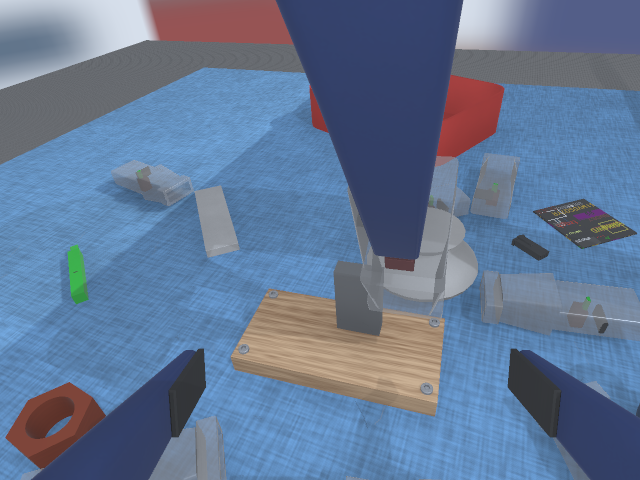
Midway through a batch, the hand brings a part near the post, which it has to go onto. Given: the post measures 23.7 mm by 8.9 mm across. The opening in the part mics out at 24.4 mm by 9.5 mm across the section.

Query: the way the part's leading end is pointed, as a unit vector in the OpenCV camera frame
[0.18, 0.52, 0.84]
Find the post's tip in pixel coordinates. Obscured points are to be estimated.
[358, 269]
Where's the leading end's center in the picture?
[406, 298]
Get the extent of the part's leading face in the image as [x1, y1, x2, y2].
[368, 278, 444, 320]
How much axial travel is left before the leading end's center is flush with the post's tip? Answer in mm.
9.3 mm
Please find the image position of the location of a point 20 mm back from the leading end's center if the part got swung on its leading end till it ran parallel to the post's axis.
[409, 262]
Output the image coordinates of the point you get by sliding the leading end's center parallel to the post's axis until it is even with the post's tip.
[405, 313]
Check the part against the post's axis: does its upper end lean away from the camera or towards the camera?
towards
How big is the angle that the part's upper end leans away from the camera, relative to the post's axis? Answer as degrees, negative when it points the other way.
-21
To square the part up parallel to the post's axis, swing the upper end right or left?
right
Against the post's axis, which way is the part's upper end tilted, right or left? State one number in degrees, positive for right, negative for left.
-4
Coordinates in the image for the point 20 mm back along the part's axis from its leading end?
[405, 277]
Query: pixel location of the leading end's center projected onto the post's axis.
[358, 255]
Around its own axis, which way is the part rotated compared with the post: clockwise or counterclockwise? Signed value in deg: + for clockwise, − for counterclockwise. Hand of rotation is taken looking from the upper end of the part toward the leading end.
-1
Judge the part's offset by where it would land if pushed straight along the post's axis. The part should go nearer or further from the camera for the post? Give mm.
Further, 27.8 mm.
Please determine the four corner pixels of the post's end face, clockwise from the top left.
[338, 260], [384, 267], [381, 279], [333, 271]
